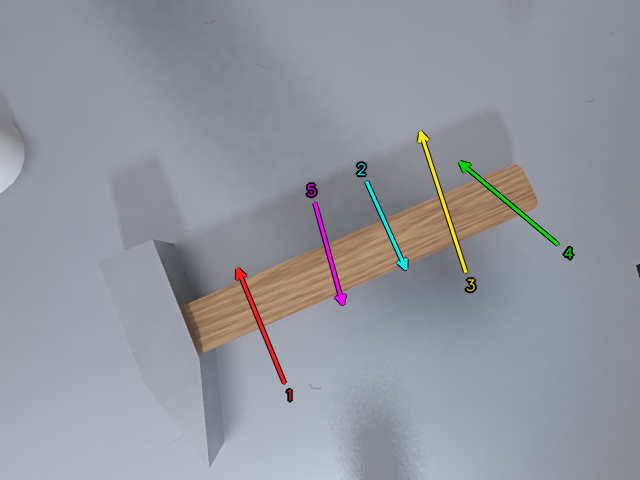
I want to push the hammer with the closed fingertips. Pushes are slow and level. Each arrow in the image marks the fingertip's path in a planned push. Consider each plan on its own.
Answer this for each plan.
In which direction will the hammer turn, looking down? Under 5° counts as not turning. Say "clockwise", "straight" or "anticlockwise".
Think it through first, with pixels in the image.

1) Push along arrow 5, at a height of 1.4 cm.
Center of mass: (189, 323)
Path: (315, 203) to (342, 303)
Looking along the push, its line passes 8.0 cm left of the center of mass.
Pushing on the left turns it clockwise.
Answer: clockwise

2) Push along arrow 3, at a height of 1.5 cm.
Center of mass: (189, 323)
Path: (465, 271) to (420, 132)
Looking along the push, its line passes 14.7 cm right of the center of mass.
Pushing on the right turns it counterclockwise.
Answer: anticlockwise
